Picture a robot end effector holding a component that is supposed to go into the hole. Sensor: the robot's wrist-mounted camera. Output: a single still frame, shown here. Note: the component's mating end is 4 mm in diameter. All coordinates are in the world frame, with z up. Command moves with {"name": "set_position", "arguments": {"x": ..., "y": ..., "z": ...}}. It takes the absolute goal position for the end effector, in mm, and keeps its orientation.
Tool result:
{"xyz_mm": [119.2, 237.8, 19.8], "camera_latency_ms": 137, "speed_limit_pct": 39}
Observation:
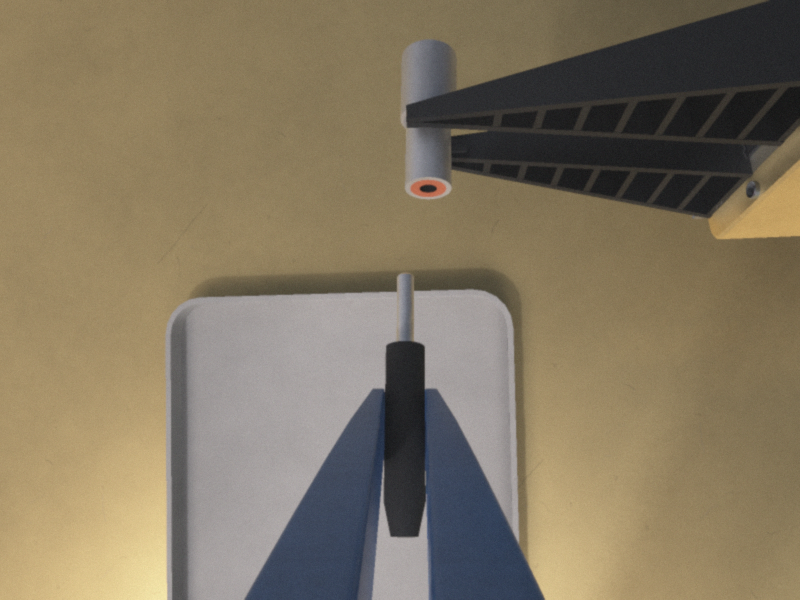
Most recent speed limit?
39%
